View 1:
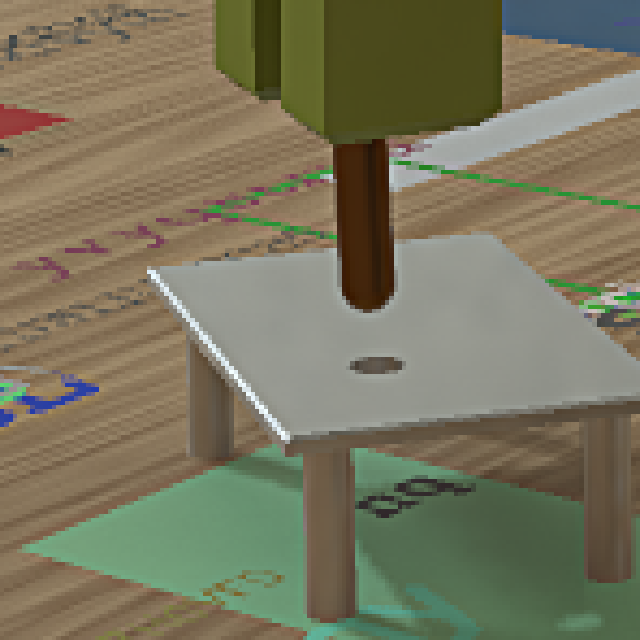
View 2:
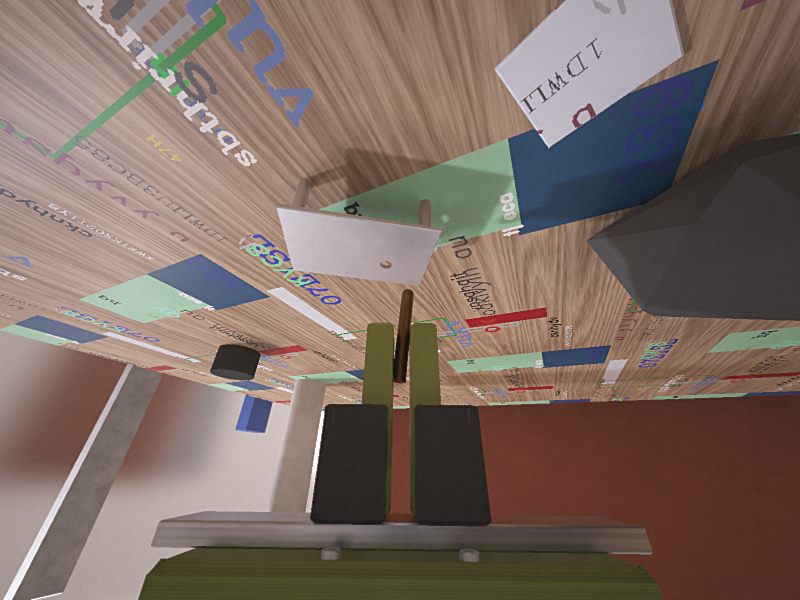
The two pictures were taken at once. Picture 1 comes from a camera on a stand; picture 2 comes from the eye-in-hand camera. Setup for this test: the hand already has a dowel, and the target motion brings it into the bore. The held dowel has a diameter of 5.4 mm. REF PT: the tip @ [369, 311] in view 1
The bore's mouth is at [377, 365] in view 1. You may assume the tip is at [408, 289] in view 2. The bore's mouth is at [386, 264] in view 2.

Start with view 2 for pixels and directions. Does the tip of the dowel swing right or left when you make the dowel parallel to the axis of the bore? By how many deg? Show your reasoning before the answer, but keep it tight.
Tip at [408, 289]
30 mm back along its center line: [401, 353]
If it were straight, that would be at [405, 353]
The difference has a component of 4.1 px left
At about 2.5 px/mm, that's 4.1 / 2.5 = 1.6 mm
Its tail end leans asin(1.6 / 30) = 3° that way, so its tip points right
So: 3 deg left
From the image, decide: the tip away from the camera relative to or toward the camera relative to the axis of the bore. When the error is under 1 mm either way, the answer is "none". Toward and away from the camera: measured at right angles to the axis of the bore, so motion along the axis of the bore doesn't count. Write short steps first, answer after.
View 2: tip at [408, 289], bore at [386, 264]
View 1: tip at [369, 311], bore at [377, 365]
Let g be the gap along the axis, d the offset away from view 2's camera, and s the offset to the right in view 2
s ≈ 10.7 mm
In view 2 it looks 10.1 mm out along the axis: 0.8 g + 0.6 d - 0.03 s = 10.1
In view 1 it looks -0.7 mm across the axis (right is positive): -0.93 d + 0.37 s = -0.7
Solving: g = 9.3 mm, d = 5.0 mm
So: Away
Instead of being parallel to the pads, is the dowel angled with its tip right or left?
Right
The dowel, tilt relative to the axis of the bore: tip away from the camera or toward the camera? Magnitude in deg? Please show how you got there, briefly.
Tip at [408, 289]
30 mm back along its center line: [401, 353]
If it were straight, that would be at [405, 353]
The difference has a component of 0.3 px away from the camera
At about 0.86 px/mm, that's 0.3 / 0.86 = 0.3 mm
Its tail end leans asin(0.3 / 30) = 1° that way, so its tip points toward the camera
So: 1 deg toward
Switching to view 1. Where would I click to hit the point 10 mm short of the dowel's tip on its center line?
[363, 210]
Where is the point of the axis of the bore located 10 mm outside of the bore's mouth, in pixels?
[375, 269]
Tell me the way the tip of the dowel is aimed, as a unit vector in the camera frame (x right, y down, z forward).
[0.04, 0.99, 0.13]
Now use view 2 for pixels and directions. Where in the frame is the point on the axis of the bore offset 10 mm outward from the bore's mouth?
[384, 283]
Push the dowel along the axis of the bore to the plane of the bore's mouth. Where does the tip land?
[409, 272]
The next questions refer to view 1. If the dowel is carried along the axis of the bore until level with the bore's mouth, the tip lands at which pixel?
[370, 402]
